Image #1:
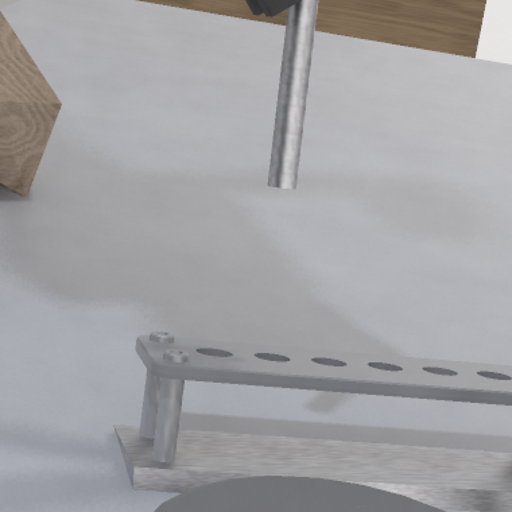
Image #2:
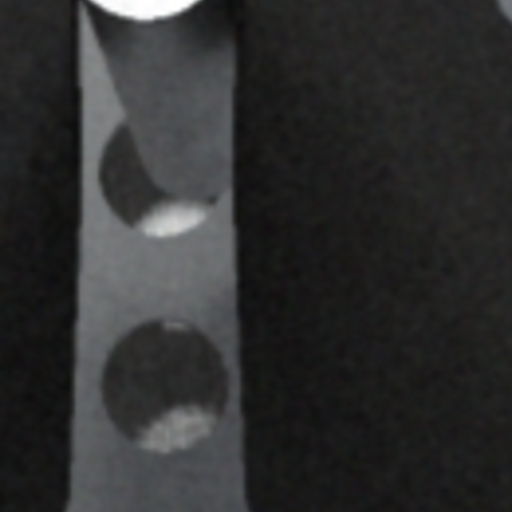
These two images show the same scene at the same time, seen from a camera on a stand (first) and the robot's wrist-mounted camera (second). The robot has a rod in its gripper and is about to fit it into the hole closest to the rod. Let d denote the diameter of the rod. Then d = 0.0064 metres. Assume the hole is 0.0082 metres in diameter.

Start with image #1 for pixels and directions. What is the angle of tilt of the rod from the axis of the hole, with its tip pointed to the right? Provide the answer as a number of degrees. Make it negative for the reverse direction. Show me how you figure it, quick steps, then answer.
Tip at x=281, y=187
30 mm back along its center line: x=298, y=49
If it were straight, that would be at x=300, y=49
The difference has a component of 2.1 px to the left
At about 4.63 px/mm, that's 2.1 / 4.63 = 0.5 mm
Its tail end leans asin(0.5 / 30) = 1° that way, so its tip points to the right
Answer: 1

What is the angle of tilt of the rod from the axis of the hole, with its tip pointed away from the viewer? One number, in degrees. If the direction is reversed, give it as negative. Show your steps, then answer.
If it were straight, the rod would be seen about 84° from end-on
It's seen about 87° from end-on
Its tail end leans 87 - 84 = 3° away from the viewer, so its tip points toward the viewer
Answer: -3

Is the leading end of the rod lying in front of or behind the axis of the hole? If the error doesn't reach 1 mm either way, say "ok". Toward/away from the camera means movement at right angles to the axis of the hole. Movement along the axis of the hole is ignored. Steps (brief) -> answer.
Tip at x=281, y=187, hole at x=272, y=357
Gap along the axis ≈ 38.4 mm
Pushed straight in, it lands at x=259, y=357
Its miss has a component of 2.3 px toward the viewer
Scale that way ≈ 0.9 px/mm
Offset = 2.3 / 0.9 = 2.6 mm
Answer: In front

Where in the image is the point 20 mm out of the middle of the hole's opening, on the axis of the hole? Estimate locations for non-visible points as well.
x=283, y=269

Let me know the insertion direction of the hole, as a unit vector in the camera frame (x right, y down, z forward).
[-0.13, 0.98, 0.17]

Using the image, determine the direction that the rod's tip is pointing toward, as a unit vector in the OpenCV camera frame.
[-0.11, 0.98, 0.13]

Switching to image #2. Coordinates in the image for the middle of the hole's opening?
x=161, y=170

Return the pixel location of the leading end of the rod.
x=196, y=140

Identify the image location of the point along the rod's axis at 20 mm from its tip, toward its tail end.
x=183, y=85

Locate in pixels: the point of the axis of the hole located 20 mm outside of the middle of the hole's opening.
x=161, y=126

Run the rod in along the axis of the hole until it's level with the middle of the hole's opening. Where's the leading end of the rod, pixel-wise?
x=190, y=224

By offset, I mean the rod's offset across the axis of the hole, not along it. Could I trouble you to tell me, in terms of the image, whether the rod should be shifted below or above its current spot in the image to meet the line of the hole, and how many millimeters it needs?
Above, 3.4 mm

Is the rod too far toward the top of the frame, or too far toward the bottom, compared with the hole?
Too far toward the bottom
